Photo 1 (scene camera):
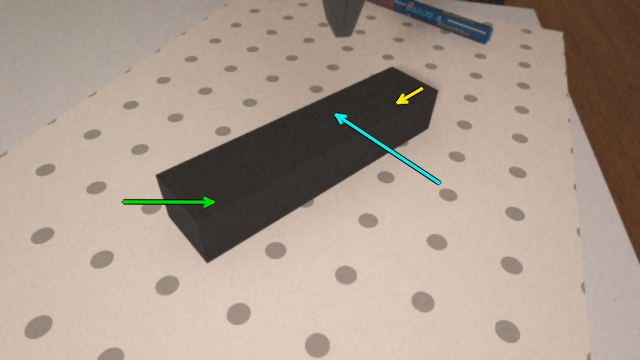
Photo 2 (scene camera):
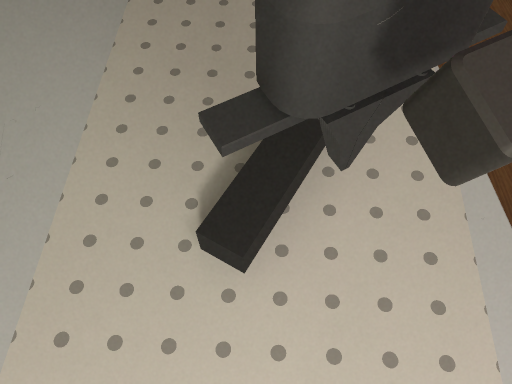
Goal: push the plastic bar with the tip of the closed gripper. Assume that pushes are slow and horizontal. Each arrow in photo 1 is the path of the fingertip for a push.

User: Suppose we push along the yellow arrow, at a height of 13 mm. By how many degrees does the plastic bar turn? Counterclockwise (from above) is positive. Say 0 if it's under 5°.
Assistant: 0

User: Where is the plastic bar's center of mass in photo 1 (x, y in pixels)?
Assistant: (315, 147)
